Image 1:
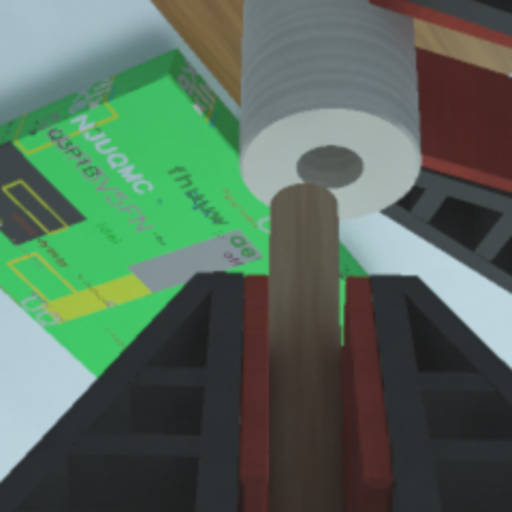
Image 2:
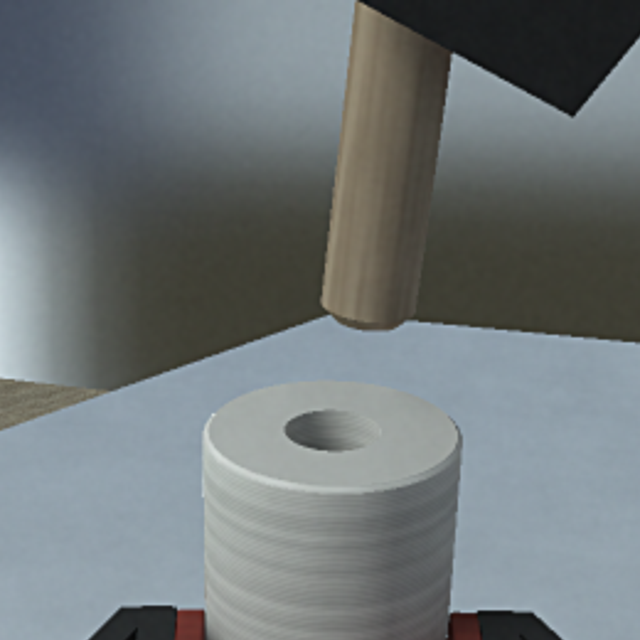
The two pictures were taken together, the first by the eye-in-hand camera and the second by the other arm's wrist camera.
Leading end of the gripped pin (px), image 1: [304, 199]
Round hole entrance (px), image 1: [330, 167]
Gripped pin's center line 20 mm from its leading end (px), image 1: [304, 350]
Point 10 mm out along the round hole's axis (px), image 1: [330, 241]
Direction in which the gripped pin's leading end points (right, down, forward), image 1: [0.03, -0.81, 0.59]
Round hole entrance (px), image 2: [332, 430]
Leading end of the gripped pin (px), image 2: [366, 319]
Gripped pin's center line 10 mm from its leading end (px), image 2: [383, 187]
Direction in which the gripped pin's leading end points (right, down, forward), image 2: [-0.10, 0.84, 0.54]
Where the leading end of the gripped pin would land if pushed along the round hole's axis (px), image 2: [362, 409]
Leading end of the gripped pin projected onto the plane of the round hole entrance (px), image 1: [304, 145]

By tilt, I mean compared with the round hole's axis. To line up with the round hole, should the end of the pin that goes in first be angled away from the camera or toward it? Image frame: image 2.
away

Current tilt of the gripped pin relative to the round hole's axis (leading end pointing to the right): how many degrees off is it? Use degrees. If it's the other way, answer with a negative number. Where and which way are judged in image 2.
-5

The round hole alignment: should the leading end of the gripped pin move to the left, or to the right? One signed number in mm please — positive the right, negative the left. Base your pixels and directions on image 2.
-2

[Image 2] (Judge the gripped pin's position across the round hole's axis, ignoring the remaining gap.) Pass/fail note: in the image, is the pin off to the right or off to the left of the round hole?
Off to the right

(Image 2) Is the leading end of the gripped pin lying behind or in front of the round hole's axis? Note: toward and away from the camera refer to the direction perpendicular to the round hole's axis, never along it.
Behind

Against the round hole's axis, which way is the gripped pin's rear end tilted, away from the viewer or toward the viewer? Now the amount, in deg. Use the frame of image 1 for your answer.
Toward, 5 deg

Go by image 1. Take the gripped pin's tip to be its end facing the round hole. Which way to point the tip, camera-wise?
Toward the camera.
